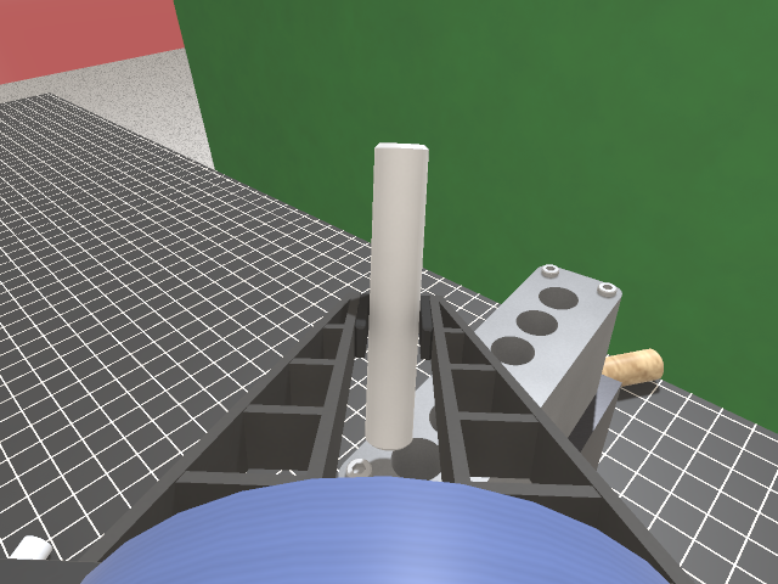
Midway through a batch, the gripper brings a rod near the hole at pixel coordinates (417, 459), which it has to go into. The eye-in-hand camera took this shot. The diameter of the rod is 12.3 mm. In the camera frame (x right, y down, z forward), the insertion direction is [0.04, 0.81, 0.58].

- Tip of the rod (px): (388,440)
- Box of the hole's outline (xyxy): [390, 437, 444, 482]
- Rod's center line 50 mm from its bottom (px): (397,248)
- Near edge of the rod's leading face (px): (389,450)
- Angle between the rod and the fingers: 99°
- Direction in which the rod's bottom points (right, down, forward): [-0.04, 0.97, 0.24]
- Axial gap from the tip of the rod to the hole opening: 8.8 mm
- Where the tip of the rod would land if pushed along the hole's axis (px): (390,461)
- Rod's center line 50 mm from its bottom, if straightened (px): (377,280)
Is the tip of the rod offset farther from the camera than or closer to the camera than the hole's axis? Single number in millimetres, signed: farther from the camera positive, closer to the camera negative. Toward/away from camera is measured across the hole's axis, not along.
-0.5
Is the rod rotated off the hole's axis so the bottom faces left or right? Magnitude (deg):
Left, 5°
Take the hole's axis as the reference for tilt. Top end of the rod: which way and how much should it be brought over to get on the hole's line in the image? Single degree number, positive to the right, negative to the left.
-5°
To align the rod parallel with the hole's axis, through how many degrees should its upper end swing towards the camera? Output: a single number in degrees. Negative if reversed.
22
